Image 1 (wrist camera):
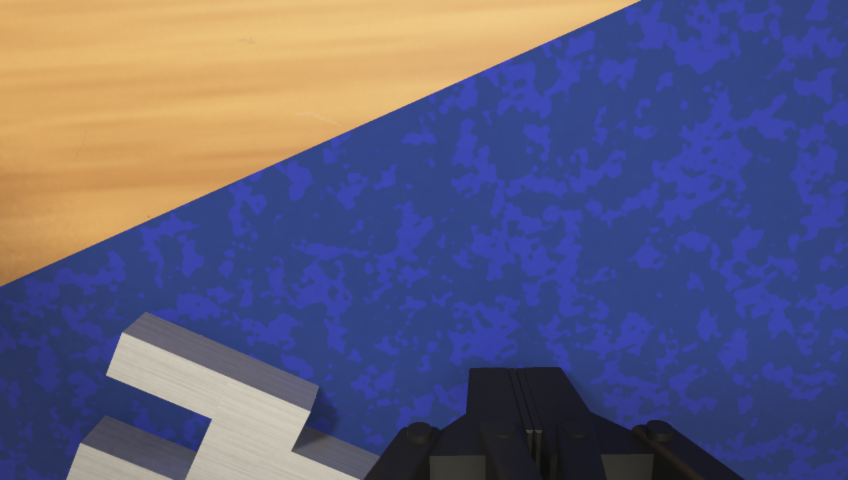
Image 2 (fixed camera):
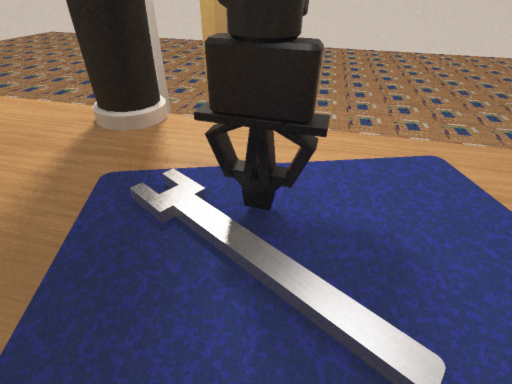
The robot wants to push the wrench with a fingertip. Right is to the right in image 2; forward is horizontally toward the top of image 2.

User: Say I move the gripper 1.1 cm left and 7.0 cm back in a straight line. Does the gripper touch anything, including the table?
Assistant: Yes
